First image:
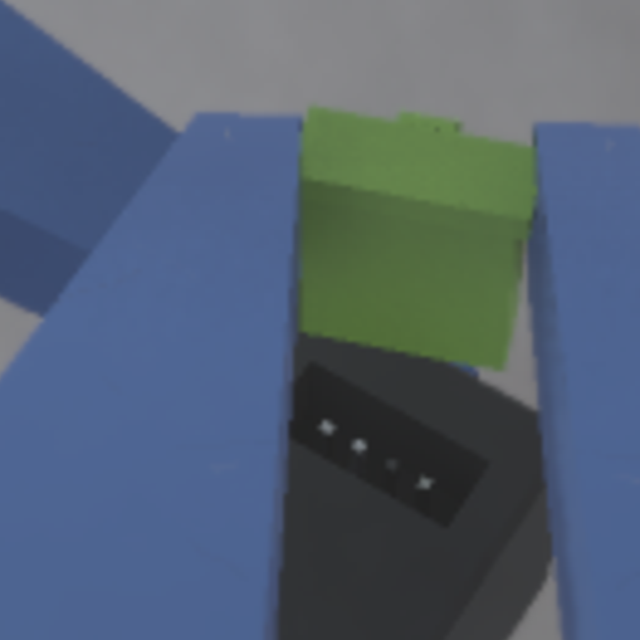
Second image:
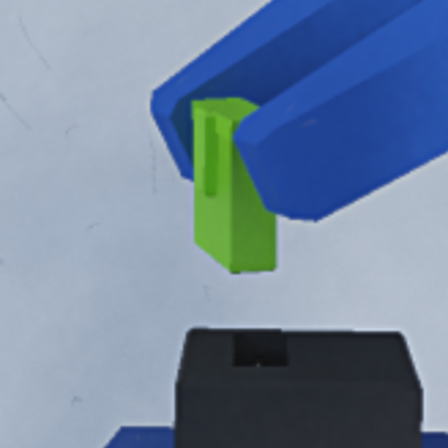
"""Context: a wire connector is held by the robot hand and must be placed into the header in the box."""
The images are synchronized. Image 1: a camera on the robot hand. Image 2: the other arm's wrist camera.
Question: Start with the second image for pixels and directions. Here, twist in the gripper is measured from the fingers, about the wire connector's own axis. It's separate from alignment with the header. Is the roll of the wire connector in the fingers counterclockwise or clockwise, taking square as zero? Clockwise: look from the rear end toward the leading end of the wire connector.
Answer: Clockwise
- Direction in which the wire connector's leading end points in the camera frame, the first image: [-0.02, 0.72, 0.69]
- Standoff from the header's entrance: 10 mm
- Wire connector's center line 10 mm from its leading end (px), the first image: (415, 224)
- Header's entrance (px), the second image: (260, 350)
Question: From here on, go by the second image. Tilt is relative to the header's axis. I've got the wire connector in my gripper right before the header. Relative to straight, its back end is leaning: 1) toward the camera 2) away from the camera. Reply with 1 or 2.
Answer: 1
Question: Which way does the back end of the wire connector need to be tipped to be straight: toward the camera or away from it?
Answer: The back end needs to be tipped away from the camera.
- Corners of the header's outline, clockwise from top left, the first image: (311, 360), (491, 462), (446, 528), (263, 423)
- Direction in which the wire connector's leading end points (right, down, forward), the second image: [-0.01, 0.97, 0.23]
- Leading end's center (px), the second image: (234, 258)
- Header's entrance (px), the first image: (377, 442)
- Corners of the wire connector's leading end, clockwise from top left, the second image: (194, 245), (238, 242), (276, 271), (230, 275)
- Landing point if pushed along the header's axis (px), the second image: (232, 350)
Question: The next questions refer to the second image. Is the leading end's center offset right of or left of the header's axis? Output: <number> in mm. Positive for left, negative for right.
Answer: +3
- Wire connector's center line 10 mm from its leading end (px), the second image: (235, 165)
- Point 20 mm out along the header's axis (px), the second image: (263, 164)
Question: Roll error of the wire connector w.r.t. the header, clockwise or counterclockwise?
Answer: Counterclockwise
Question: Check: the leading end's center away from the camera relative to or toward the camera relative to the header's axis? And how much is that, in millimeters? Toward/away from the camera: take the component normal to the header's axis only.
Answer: 0 mm
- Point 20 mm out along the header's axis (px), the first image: (401, 262)
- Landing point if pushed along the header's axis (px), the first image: (397, 409)
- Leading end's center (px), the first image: (409, 322)
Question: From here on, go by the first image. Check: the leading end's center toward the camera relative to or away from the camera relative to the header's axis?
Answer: Away
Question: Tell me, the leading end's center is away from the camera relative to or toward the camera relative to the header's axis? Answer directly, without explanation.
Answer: Away
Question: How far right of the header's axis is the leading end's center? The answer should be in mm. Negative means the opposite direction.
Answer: +1
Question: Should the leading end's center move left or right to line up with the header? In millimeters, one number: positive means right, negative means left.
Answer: -1
